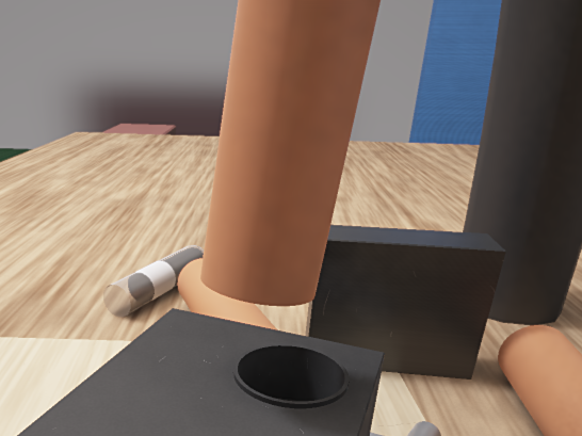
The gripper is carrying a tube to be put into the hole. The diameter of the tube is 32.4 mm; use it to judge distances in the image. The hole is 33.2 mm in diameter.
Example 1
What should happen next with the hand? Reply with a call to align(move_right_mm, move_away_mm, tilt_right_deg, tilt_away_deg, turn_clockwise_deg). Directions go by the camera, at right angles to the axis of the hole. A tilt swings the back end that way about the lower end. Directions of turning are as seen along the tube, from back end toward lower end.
align(11.8, 5.8, -6, -5, 0)
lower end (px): (257, 284)
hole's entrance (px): (290, 371)
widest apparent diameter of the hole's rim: 108 px
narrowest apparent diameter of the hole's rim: 54 px
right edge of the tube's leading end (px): (314, 294)
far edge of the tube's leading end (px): (260, 269)
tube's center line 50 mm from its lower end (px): (291, 94)
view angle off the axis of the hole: 59 deg
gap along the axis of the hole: 30.4 mm
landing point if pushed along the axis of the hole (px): (251, 377)
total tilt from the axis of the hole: 7 deg
